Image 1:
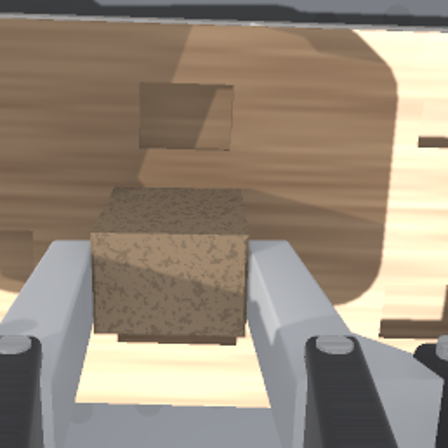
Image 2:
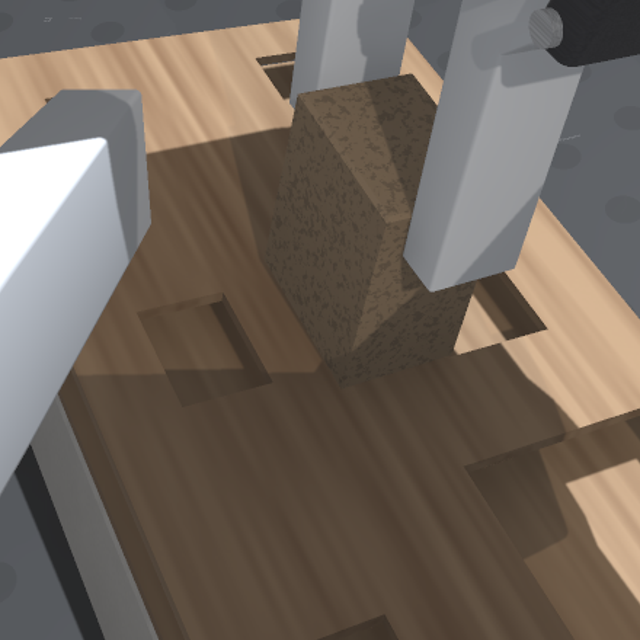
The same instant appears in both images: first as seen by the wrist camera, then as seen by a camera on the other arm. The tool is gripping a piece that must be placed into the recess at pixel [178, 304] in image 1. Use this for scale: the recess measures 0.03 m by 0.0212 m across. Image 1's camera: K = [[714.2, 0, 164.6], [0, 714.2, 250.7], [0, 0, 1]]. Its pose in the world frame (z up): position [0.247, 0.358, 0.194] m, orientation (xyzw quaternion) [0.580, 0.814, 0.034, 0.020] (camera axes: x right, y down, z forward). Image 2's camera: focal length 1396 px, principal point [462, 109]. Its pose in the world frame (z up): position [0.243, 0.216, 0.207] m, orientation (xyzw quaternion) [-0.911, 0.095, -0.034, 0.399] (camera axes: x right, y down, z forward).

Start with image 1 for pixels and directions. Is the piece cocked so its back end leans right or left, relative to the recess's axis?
Left
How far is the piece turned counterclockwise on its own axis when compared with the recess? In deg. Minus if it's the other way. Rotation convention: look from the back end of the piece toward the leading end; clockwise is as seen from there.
1.8
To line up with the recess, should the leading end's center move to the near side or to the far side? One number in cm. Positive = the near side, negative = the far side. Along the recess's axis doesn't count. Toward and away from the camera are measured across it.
-1.97
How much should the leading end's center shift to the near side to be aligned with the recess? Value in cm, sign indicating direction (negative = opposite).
-1.97
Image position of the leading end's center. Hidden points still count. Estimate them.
[177, 229]
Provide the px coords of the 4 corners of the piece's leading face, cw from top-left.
[117, 189], [237, 190], [235, 268], [119, 266]
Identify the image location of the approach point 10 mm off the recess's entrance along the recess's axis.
[179, 321]
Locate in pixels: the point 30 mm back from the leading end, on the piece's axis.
[171, 273]
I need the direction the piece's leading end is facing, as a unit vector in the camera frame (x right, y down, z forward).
[0.06, -0.32, 0.95]
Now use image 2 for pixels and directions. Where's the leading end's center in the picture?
[355, 309]
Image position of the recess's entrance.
[453, 283]
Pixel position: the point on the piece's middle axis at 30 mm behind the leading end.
[391, 177]
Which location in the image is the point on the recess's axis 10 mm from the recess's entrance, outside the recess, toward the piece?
[464, 241]
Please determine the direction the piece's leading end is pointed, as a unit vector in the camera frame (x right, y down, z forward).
[-0.23, 0.76, 0.61]
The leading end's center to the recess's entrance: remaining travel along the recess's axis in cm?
0.10 cm
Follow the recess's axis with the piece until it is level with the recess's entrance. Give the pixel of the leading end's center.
[354, 313]
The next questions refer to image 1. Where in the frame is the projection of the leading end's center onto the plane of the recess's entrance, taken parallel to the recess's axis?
[177, 228]
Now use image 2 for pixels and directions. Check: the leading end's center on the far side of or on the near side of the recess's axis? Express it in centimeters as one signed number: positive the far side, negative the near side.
-1.26
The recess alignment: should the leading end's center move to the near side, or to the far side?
Far side
